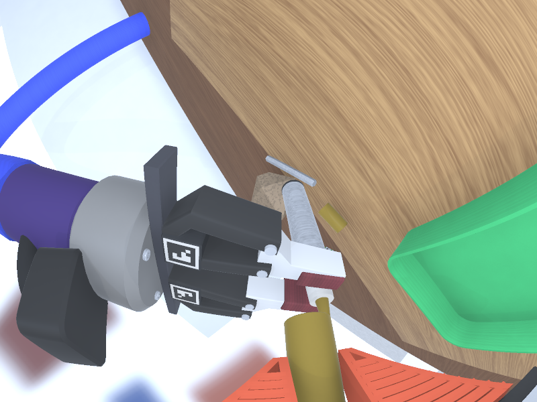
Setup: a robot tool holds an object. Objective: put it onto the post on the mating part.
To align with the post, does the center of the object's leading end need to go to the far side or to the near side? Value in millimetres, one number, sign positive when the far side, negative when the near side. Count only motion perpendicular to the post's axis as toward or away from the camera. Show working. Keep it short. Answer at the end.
Leading end at (307, 320), post at (326, 320)
Gap along the axis ≈ 9.3 mm
Pushed straight on, it lands at (303, 299)
Its miss has a component of 25.3 px to the near side
Scale that way ≈ 1.01 px/mm
Offset = 25.3 / 1.01 = 25.0 mm
=> +25.0
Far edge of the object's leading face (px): (309, 327)
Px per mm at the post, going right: 2.2
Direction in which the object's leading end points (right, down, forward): [-0.04, -0.63, 0.78]
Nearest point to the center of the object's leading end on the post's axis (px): (330, 337)
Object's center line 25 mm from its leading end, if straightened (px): (318, 387)
